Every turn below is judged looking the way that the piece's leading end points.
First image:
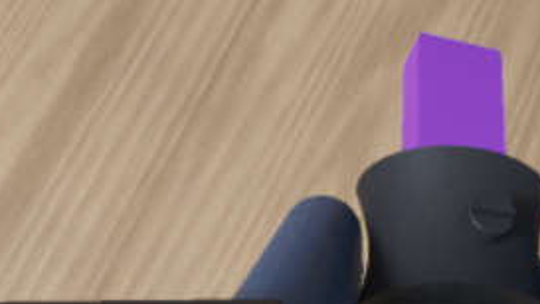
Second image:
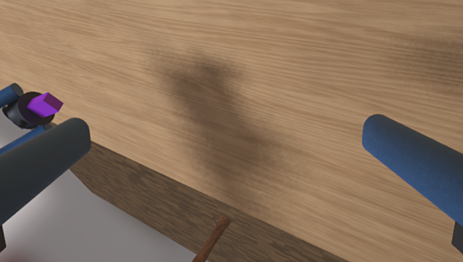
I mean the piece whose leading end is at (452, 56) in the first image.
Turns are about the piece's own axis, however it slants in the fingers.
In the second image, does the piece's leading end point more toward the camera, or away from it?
Toward
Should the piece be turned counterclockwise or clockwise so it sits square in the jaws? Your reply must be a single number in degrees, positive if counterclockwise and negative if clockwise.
20
